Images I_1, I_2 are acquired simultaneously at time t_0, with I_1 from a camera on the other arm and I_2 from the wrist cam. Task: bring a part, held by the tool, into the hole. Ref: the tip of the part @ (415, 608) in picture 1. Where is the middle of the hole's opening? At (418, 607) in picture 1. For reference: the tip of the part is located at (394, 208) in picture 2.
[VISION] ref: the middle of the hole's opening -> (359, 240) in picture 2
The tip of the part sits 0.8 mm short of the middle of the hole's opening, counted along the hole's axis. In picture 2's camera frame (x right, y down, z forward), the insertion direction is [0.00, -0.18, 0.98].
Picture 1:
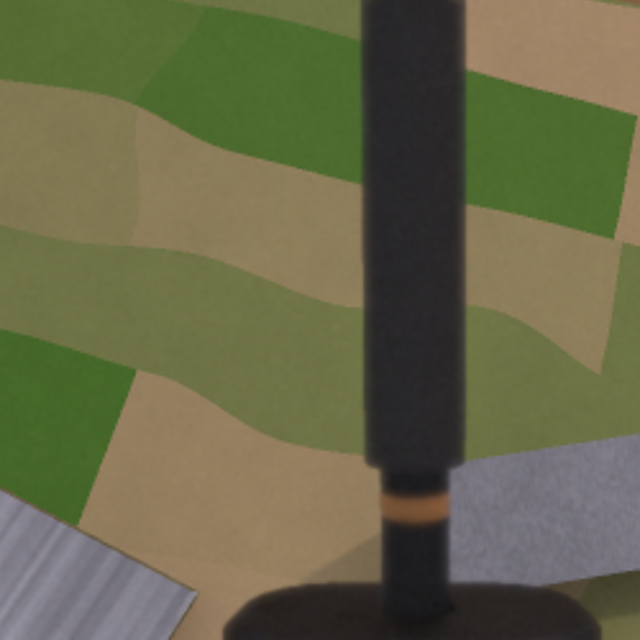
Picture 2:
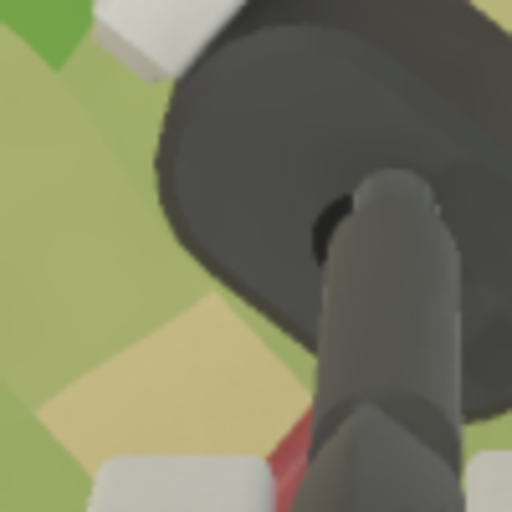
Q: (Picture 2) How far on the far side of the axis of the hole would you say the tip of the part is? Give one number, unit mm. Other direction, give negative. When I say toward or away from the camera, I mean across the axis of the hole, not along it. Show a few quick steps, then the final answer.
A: Picture 2: tip at (394, 208), hole at (359, 240)
Picture 1: tip at (415, 608), hole at (418, 607)
Let g be the gap along the axis, d the offset away from picture 2's camera, and s the offset to the right in picture 2
s ≈ 1.7 mm
In picture 2 it looks -1.8 mm out along the axis: 0.28 g + 0.96 d - 0.01 s = -1.8
In picture 1 it looks -0.1 mm out along the axis: 0.95 g + 0.25 d - 0.18 s = -0.1
Solving: g = 0.8 mm, d = -2.1 mm
=> -2.1
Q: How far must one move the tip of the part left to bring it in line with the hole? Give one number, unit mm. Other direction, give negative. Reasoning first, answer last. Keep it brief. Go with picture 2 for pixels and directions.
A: Tip at (394, 208), hole at (359, 240)
Gap along the axis ≈ 0.8 mm
Pushed straight in, it lands at (394, 204)
Its miss has a component of 33.0 px right
Scale that way ≈ 19.34 px/mm
Offset = 33.0 / 19.34 = 1.7 mm
=> 1.7
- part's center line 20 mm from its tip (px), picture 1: (414, 304)
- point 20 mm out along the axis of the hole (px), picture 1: (417, 310)
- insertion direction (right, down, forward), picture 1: [0.00, 0.98, 0.18]
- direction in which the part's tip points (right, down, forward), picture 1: [0.00, 0.98, 0.18]
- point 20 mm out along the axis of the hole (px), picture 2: (351, 358)
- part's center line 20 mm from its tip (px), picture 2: (390, 323)
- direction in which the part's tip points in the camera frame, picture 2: [0.00, -0.18, 0.98]
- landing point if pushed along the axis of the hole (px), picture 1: (415, 620)
